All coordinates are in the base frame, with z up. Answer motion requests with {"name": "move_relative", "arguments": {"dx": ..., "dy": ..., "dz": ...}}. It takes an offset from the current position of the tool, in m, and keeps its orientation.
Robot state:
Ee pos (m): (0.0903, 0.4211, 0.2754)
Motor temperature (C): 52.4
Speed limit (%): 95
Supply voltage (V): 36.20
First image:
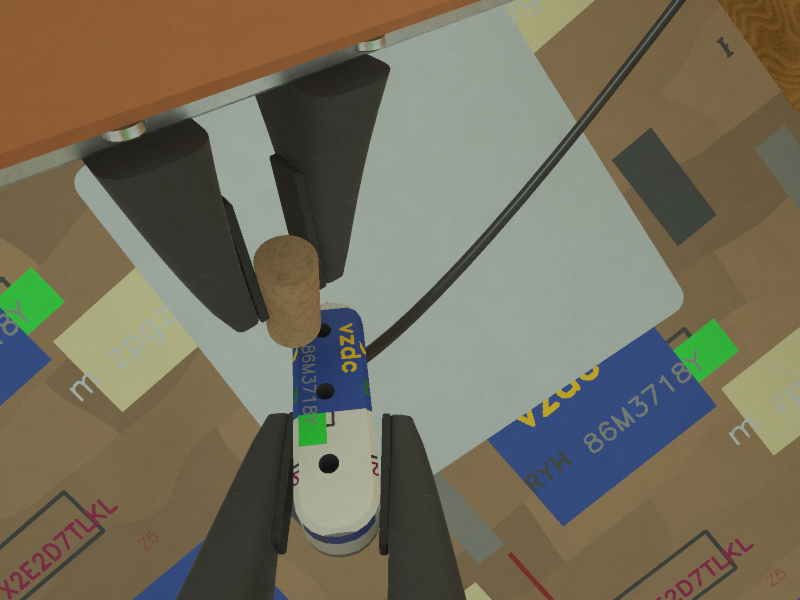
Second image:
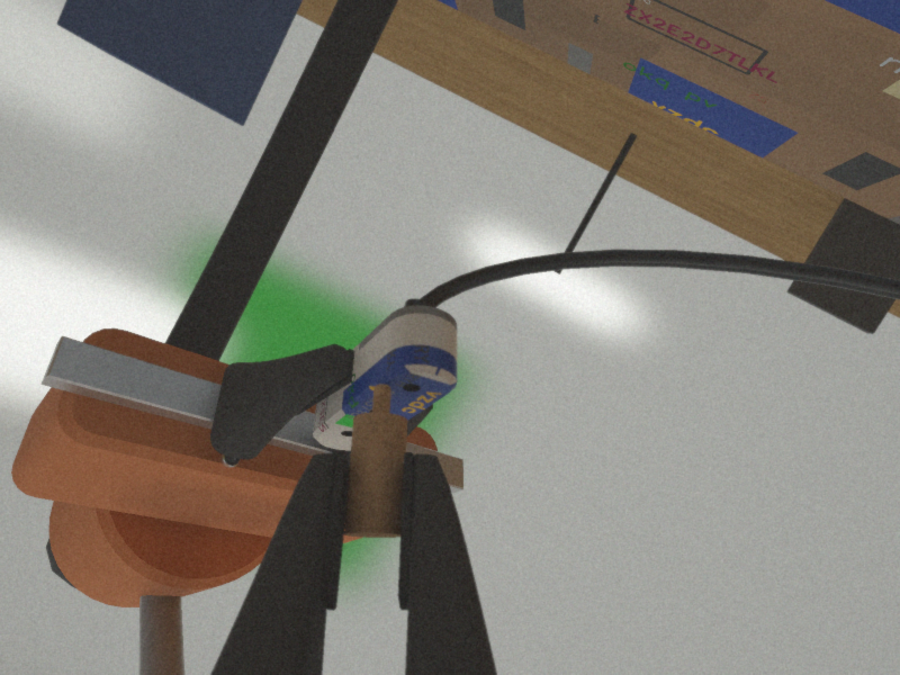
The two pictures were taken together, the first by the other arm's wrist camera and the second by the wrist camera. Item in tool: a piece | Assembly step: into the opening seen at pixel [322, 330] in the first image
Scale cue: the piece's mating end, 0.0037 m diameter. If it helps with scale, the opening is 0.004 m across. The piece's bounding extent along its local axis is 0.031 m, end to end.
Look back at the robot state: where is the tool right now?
(0.0903, 0.4211, 0.2754)
